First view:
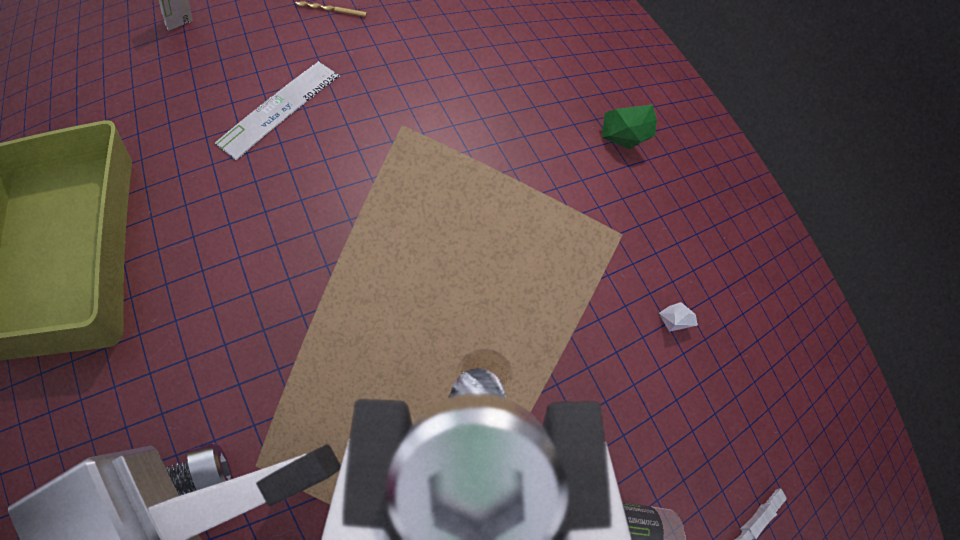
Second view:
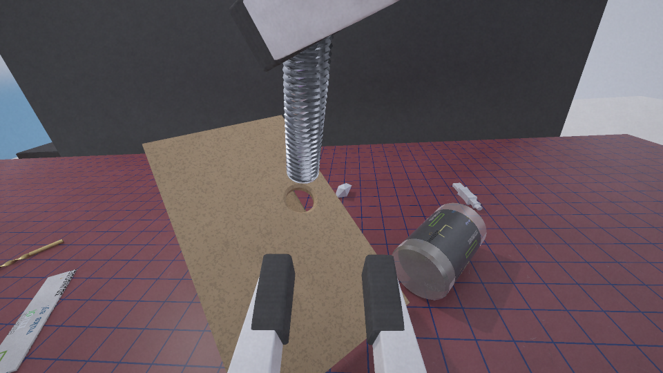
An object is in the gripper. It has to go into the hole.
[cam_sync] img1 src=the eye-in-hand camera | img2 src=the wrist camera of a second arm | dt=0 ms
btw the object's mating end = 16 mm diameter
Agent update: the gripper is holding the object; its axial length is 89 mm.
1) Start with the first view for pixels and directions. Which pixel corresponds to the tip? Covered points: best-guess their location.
[477, 393]
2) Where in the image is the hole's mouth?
[484, 376]
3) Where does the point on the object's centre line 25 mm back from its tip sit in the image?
[477, 409]
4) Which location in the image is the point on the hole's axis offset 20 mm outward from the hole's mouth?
[485, 395]
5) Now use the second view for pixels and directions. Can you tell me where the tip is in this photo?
[302, 172]
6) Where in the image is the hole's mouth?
[300, 198]
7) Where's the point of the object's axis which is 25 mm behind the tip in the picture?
[304, 131]
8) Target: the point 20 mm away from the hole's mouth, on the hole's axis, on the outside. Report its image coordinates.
[307, 177]
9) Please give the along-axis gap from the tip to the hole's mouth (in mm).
24.7
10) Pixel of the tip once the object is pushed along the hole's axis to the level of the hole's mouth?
[295, 198]
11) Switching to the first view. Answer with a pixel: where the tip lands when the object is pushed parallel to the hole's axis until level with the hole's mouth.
[477, 369]
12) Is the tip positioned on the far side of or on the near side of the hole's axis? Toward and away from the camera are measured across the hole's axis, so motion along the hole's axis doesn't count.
near side
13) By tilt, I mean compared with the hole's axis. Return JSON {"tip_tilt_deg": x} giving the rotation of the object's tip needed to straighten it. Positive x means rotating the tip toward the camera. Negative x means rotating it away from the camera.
{"tip_tilt_deg": 10}
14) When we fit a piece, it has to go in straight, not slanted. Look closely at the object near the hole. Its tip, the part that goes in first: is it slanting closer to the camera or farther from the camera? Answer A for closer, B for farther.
B
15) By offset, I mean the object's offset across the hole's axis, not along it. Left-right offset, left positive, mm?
2.3 mm
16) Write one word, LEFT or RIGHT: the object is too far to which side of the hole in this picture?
LEFT
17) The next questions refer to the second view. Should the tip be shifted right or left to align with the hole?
right
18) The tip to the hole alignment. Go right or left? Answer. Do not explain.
right
